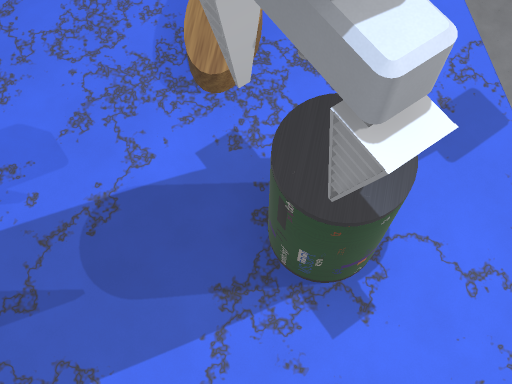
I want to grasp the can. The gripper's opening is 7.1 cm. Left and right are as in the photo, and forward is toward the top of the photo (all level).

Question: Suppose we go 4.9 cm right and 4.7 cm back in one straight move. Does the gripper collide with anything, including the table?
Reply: No
